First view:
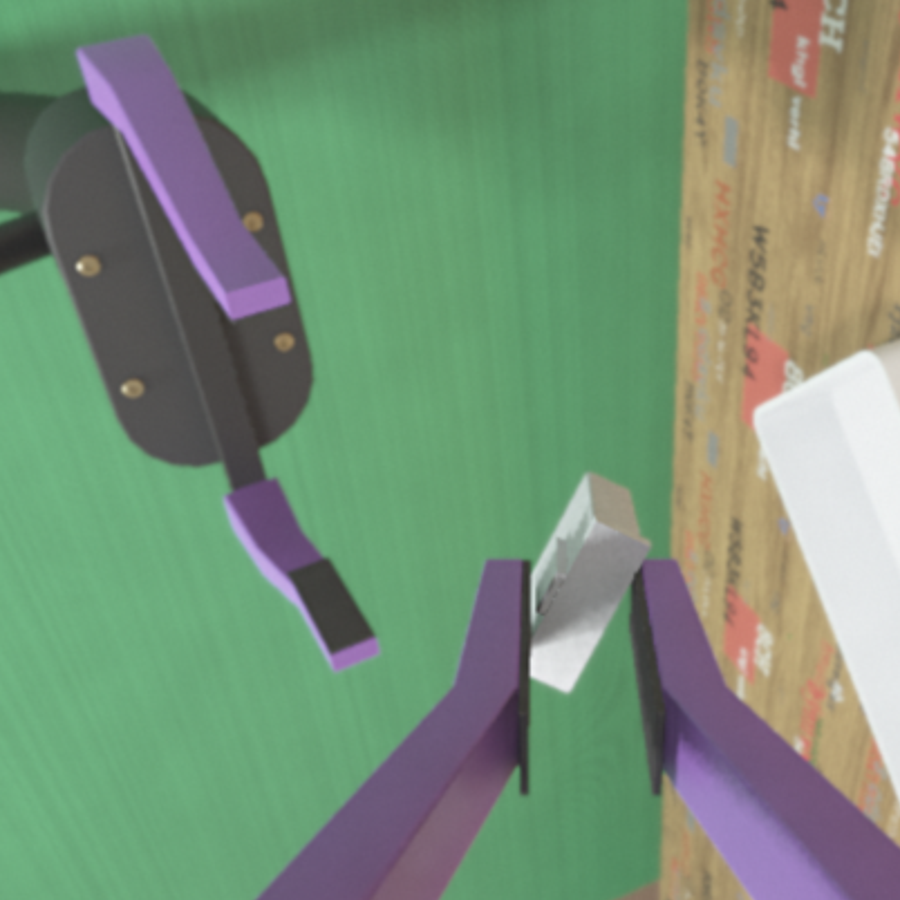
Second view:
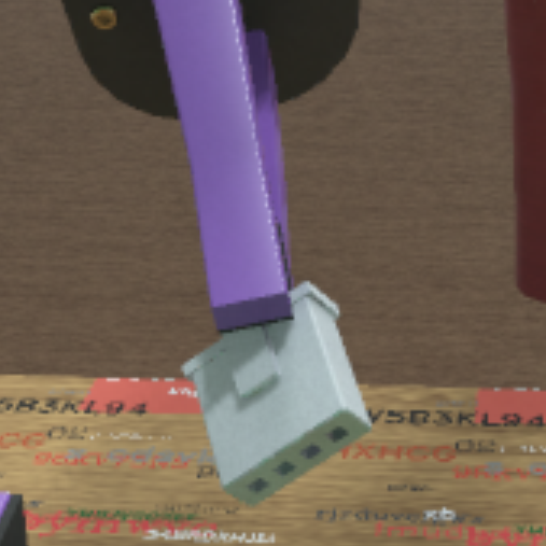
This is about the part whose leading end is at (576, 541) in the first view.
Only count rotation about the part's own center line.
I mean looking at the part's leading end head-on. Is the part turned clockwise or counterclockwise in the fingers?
Counterclockwise

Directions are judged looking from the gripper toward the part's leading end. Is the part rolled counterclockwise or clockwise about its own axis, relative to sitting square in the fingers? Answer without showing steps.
Clockwise

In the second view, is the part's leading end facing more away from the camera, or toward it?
Toward
